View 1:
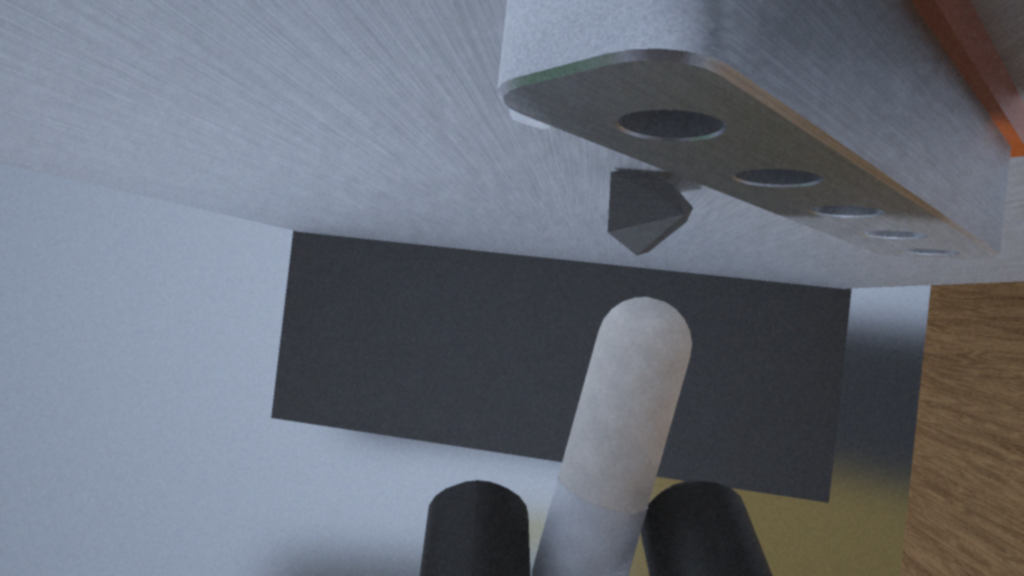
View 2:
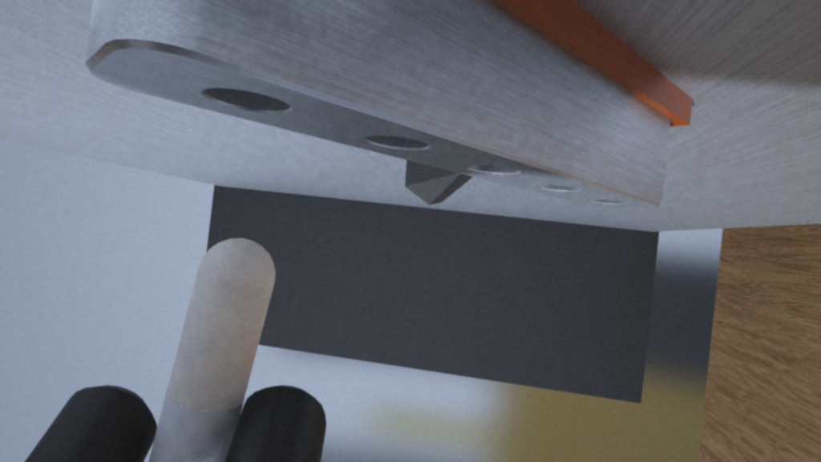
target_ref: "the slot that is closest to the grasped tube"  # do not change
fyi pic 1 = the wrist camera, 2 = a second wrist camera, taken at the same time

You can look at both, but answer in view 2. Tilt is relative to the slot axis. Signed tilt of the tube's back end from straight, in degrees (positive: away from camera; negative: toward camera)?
+6°

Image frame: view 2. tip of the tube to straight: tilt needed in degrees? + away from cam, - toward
+6°

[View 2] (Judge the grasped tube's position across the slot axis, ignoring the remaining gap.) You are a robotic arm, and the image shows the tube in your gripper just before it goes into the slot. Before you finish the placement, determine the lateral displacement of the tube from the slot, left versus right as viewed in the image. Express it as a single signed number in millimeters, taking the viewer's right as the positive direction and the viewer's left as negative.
+2 mm

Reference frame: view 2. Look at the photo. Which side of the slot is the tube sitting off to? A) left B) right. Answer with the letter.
B

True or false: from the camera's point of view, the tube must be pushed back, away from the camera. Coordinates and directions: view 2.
False

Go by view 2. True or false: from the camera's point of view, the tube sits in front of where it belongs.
False

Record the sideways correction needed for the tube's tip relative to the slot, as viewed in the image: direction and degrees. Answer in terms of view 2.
Left, 7°

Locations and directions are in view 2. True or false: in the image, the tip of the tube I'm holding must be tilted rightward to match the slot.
False
